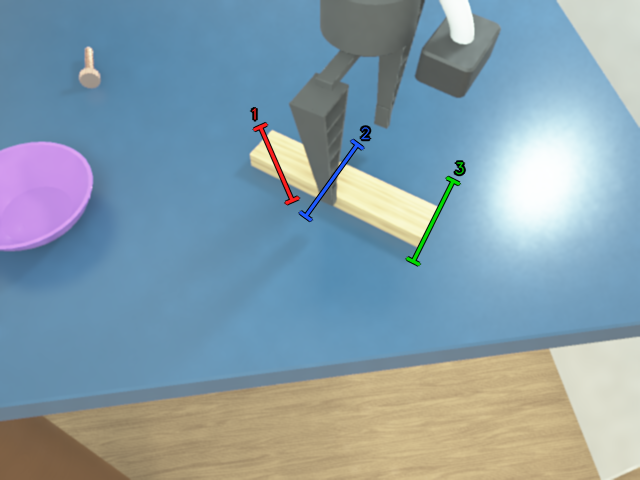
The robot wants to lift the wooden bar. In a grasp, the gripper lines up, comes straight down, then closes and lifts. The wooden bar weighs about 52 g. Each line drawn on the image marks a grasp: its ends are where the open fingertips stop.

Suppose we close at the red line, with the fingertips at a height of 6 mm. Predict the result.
It slips out as the fingers close.
